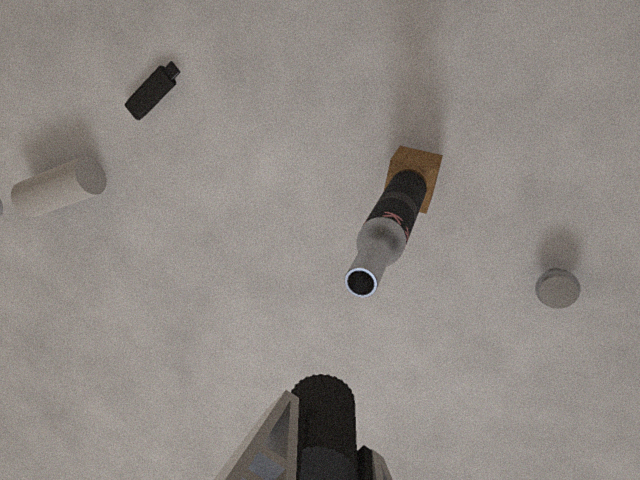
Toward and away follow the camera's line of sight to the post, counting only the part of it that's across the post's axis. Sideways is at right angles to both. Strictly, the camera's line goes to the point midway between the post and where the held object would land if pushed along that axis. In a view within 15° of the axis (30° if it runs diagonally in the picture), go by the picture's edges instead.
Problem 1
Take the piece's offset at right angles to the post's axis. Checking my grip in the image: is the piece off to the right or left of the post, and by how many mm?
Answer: Right, 4.3 mm
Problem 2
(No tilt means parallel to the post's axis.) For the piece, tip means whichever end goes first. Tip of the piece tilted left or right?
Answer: Left
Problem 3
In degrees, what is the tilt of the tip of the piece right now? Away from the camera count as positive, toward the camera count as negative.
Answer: +7.8°
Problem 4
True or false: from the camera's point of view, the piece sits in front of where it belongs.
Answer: False
